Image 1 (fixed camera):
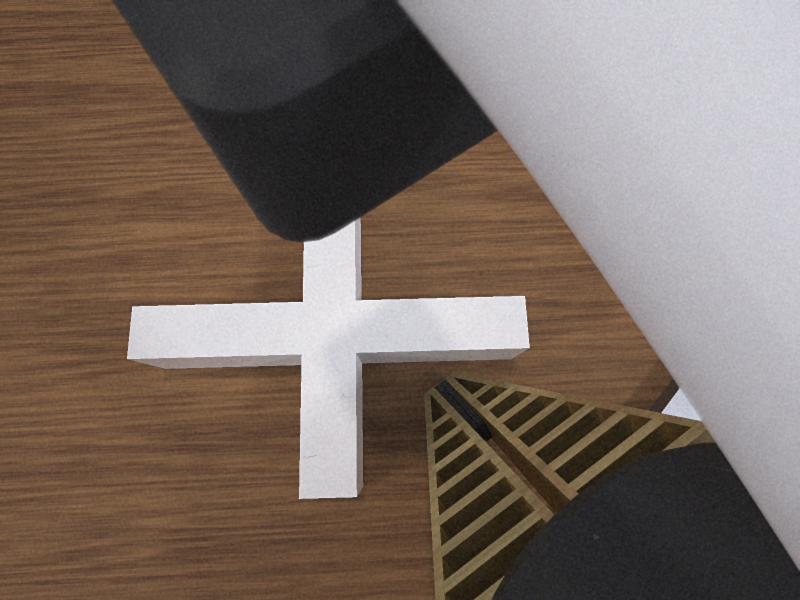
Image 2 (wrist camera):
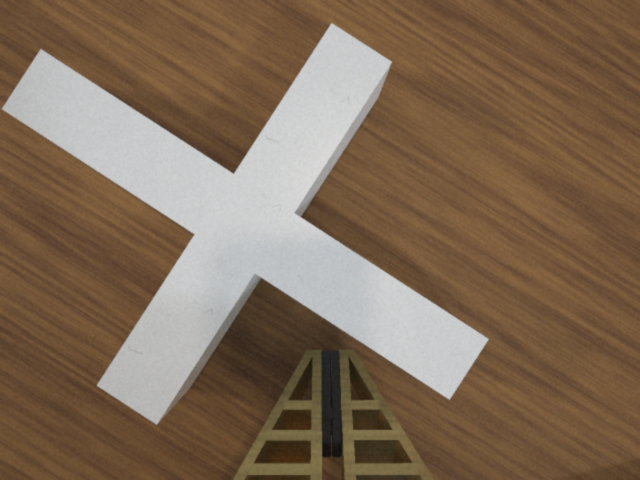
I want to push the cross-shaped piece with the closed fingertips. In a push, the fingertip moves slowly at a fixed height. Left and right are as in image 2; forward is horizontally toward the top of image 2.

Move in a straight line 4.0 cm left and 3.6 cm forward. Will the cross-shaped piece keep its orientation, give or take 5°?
No

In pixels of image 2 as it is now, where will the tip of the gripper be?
[193, 233]
